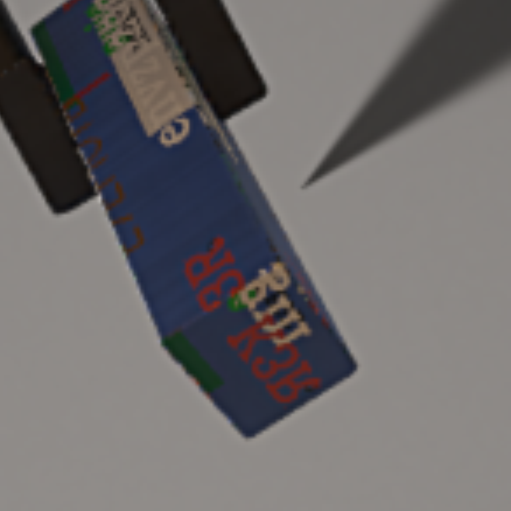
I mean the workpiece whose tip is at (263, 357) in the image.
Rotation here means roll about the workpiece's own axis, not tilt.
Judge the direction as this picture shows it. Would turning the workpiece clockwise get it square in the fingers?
Yes

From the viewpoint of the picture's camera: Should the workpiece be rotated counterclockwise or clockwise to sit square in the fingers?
Clockwise

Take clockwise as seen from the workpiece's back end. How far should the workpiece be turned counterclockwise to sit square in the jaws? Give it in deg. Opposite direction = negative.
+5
